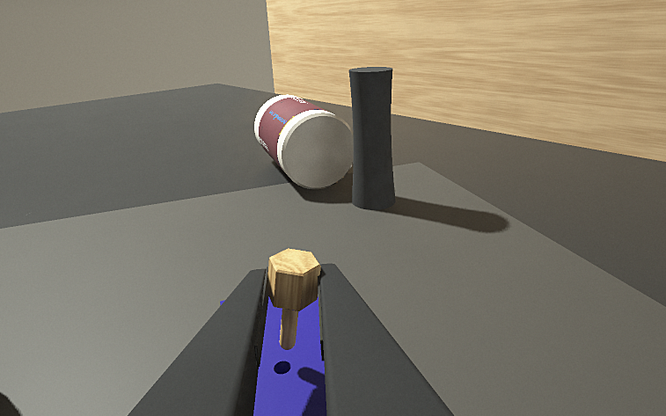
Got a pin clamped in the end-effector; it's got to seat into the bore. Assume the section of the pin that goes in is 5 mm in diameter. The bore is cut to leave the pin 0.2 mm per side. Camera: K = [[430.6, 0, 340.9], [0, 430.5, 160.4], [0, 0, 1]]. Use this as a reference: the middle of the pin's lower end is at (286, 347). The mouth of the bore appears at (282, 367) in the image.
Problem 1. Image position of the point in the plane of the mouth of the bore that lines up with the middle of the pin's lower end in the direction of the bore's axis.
(288, 363)
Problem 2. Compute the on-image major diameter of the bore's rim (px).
18 px
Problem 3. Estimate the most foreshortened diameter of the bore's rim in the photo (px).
13 px
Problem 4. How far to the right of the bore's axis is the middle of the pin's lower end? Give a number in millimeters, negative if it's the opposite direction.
2.1
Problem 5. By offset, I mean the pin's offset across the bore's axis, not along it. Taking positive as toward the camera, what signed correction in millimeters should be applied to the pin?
+1.0 mm
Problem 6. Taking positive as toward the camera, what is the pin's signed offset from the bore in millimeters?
-1.0 mm
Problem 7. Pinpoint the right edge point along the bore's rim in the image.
(290, 365)
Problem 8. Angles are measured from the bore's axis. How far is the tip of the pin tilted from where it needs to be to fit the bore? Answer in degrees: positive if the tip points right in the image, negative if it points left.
-9°
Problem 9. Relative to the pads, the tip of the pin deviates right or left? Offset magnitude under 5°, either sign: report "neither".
left
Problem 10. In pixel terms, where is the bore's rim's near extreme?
(282, 374)
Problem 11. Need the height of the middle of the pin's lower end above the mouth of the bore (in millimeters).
6.2 mm
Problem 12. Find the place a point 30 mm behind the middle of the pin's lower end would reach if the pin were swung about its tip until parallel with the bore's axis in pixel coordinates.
(278, 263)
